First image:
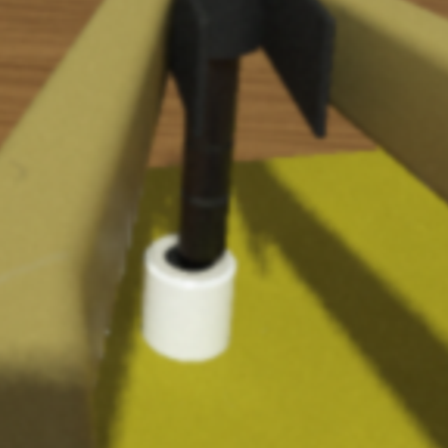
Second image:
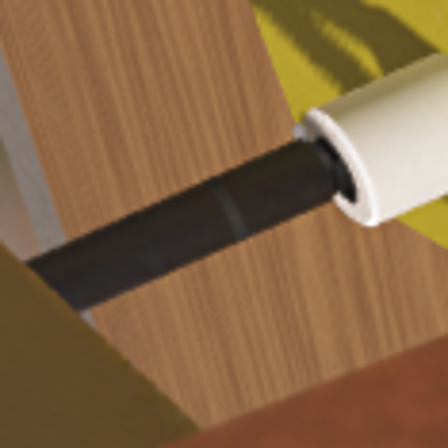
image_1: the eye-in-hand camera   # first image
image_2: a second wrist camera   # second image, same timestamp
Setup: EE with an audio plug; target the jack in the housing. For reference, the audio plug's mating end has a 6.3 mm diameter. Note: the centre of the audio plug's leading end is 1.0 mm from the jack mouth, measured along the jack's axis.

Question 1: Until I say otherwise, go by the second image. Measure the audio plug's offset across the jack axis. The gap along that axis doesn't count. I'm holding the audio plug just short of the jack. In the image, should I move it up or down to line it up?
down

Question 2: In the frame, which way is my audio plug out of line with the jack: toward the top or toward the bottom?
top

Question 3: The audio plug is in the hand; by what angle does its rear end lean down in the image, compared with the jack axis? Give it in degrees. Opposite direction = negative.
0

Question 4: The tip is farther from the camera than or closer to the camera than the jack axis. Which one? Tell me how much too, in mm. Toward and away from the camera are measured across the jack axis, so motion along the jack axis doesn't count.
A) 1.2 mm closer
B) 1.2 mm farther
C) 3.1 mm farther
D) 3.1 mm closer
A

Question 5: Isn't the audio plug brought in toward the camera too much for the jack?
Yes
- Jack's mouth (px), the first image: (190, 257)
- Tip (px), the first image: (201, 253)
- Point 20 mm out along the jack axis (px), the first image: (198, 120)
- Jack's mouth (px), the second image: (336, 169)
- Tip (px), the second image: (325, 165)
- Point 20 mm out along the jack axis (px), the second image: (123, 264)
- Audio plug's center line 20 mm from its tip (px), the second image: (110, 261)
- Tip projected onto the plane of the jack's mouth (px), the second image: (336, 160)
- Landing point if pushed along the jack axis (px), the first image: (200, 260)
